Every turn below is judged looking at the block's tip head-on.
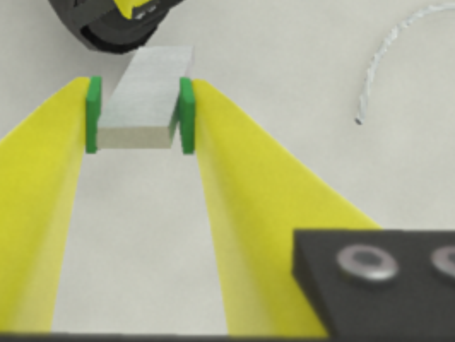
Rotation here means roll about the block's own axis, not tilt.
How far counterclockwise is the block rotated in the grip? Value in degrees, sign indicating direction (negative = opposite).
-6

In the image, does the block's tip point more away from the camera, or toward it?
Away
